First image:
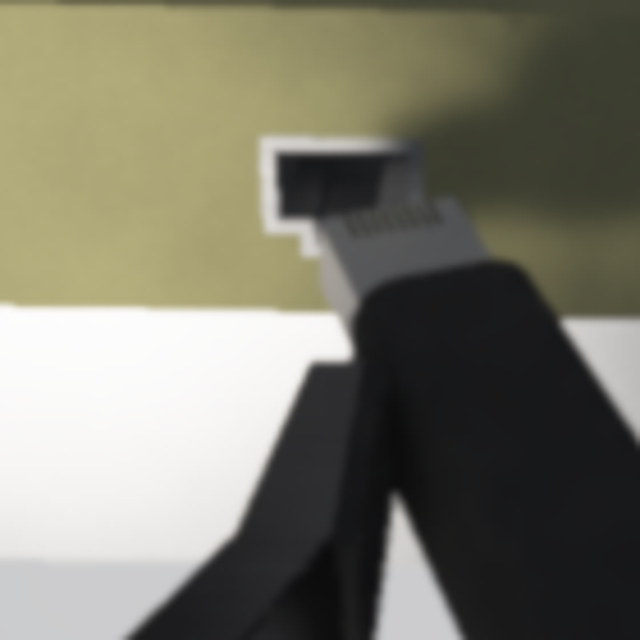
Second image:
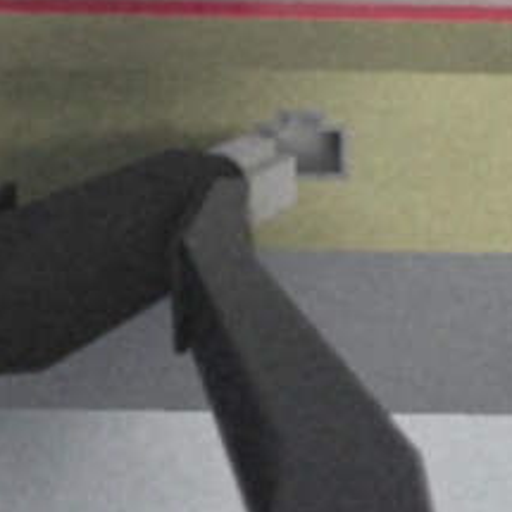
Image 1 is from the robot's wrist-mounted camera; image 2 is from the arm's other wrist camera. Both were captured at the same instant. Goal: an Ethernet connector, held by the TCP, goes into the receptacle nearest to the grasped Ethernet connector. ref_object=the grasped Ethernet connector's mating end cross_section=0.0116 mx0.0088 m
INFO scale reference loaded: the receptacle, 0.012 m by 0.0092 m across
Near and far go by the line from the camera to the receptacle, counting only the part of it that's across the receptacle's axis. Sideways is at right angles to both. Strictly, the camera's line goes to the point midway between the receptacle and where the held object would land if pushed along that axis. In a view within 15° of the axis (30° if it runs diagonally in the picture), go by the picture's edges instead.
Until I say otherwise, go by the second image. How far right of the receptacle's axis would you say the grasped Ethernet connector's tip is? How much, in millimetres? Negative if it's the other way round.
-4.6
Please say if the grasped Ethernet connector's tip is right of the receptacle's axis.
No
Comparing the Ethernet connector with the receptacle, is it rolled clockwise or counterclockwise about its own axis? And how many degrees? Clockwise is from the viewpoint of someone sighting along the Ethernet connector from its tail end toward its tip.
Counterclockwise, 1 deg
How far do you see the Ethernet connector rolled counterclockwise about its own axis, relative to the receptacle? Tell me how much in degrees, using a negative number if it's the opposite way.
1
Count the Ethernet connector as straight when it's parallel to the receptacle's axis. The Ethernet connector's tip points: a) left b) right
b
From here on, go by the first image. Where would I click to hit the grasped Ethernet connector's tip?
(386, 240)
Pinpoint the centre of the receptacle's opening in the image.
(342, 187)
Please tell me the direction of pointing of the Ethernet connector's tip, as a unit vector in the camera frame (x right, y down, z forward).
[-0.36, -0.50, 0.79]
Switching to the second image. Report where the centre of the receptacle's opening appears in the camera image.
(302, 152)
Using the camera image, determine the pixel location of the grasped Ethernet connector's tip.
(260, 174)
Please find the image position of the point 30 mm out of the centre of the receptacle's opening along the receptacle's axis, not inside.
(272, 240)
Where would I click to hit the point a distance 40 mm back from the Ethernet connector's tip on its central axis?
(73, 264)
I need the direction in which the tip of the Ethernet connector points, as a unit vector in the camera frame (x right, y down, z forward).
[0.34, -0.13, 0.93]
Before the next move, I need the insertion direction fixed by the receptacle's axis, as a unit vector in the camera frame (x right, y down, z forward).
[-0.01, -0.27, 0.96]
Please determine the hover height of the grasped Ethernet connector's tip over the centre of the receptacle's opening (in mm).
10.0 mm
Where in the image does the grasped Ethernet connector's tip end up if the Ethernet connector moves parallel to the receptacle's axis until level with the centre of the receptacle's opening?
(271, 148)
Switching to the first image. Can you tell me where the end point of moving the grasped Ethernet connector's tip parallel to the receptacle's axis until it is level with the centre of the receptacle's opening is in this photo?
(395, 192)
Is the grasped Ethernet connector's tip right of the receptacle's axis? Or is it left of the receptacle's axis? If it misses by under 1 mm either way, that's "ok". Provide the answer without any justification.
Right
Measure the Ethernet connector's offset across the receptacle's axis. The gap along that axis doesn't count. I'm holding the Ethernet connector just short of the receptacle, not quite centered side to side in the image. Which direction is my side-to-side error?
Rightward.
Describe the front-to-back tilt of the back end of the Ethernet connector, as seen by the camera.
Leaning away from the camera
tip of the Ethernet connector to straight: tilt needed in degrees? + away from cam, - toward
+2°
